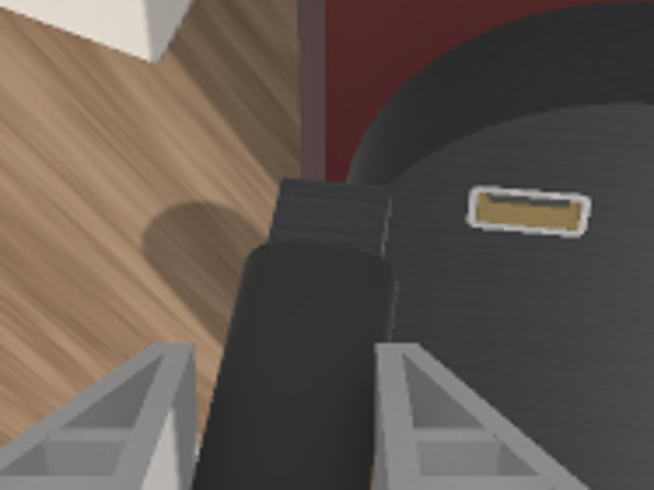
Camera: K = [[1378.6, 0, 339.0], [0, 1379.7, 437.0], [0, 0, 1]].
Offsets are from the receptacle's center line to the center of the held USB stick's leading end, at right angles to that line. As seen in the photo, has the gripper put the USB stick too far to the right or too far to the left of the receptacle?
It has put it too far to the left.

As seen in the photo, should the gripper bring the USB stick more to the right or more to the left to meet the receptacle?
It should bring it more to the right.

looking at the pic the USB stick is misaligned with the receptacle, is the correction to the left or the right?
to the right

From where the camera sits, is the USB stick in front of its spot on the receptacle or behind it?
in front

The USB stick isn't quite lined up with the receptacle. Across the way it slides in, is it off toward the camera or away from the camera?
toward
